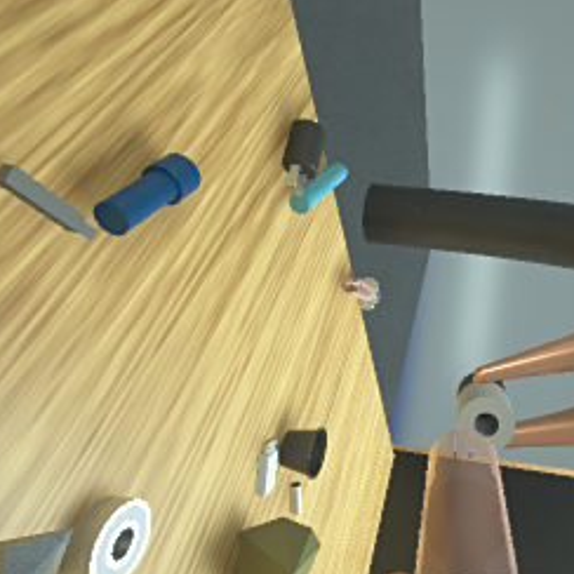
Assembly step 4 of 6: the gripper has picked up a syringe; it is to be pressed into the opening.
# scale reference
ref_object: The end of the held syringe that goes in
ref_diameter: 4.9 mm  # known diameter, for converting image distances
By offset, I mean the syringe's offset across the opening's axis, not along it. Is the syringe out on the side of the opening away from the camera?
No

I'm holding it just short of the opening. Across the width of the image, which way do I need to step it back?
To the right.

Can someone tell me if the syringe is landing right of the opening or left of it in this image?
It's landing left of it.
